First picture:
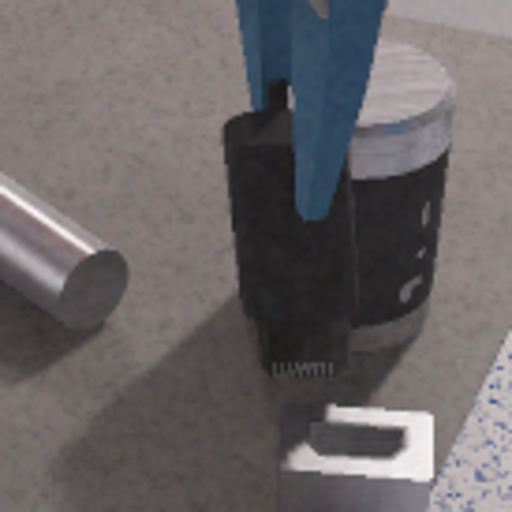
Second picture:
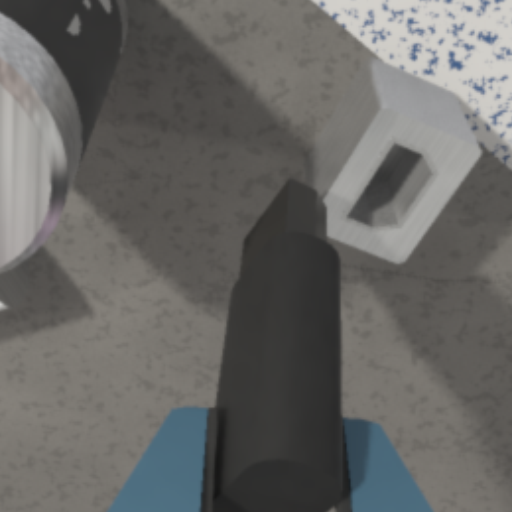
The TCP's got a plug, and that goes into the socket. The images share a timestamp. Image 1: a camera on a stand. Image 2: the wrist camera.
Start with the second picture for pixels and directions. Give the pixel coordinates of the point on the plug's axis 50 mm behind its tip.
(271, 460)
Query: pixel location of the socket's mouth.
(392, 190)
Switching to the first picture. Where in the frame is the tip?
(305, 364)
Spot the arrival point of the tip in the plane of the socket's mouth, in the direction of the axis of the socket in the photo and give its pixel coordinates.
(304, 386)
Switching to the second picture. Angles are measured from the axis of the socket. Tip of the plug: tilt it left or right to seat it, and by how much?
Left by 5°
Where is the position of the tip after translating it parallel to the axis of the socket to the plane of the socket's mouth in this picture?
(287, 201)
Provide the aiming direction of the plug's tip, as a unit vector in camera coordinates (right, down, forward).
[0.12, -0.56, 0.82]
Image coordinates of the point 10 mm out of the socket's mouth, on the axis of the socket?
(400, 220)
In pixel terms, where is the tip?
(288, 218)
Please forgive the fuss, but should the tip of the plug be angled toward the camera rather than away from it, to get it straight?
No
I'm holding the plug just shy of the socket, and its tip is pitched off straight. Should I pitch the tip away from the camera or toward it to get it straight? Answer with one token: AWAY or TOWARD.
AWAY
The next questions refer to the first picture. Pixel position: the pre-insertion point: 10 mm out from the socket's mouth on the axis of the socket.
(360, 401)
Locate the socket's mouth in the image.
(356, 440)
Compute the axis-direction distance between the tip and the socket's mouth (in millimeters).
5.5 mm
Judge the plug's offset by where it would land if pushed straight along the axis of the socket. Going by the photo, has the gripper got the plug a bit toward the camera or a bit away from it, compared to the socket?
A bit away from the camera, 17.1 mm.
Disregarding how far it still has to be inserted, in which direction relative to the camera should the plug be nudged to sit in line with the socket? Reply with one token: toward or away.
toward
